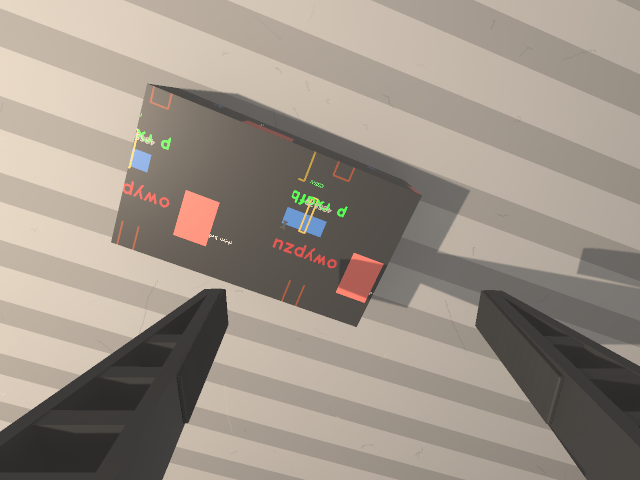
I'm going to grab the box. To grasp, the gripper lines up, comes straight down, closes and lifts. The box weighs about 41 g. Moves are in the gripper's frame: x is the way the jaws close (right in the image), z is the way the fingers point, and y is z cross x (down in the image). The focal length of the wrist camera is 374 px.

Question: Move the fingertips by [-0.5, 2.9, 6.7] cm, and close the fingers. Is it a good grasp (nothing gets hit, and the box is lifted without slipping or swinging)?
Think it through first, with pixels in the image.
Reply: Open fingertips: [252, 289] and [397, 290]
Their height above the table: 0.3 cm
Way in: clear.
The fingers overlap it by 2.6 cm from their tips.
They meet a corner or a slope.
That's too steep for friction to hold.
Answer: No
